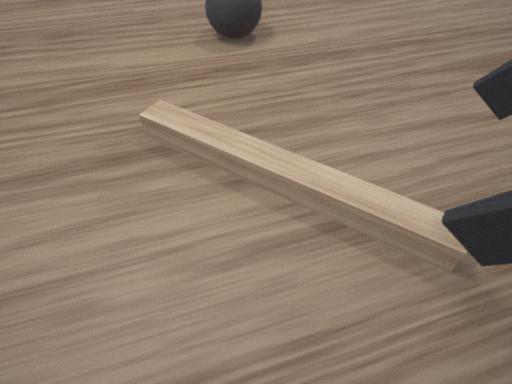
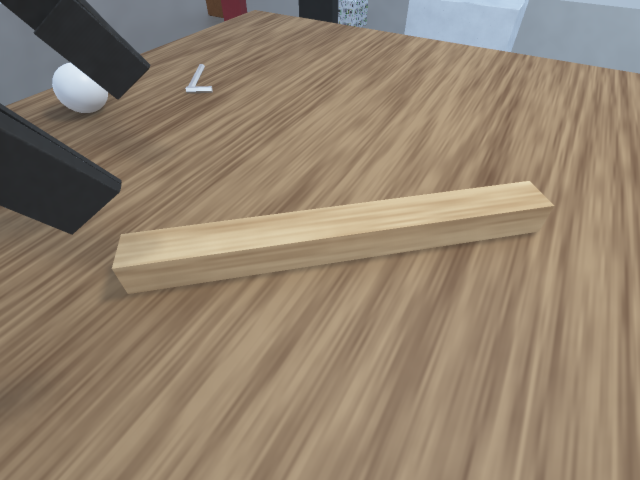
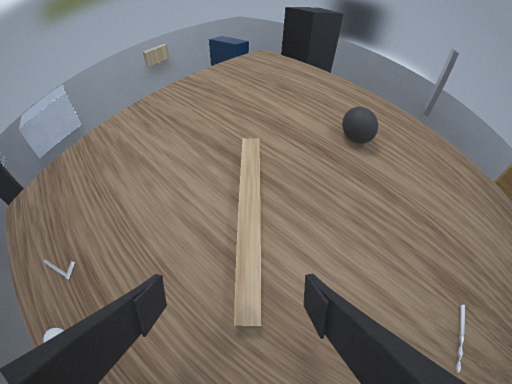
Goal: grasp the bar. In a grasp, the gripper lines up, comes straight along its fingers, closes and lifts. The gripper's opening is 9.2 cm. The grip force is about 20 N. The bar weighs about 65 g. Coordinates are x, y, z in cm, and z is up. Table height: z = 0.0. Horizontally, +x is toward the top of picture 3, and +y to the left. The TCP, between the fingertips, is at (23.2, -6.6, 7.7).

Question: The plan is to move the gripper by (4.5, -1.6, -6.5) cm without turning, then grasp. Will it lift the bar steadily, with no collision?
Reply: Yes.

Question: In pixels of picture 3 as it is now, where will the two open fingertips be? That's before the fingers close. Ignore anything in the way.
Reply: (209, 258) and (301, 256)

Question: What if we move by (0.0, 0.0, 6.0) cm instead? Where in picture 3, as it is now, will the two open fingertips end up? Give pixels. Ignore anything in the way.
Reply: (117, 265) and (337, 266)

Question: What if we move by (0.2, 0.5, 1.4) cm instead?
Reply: (150, 282) and (301, 283)
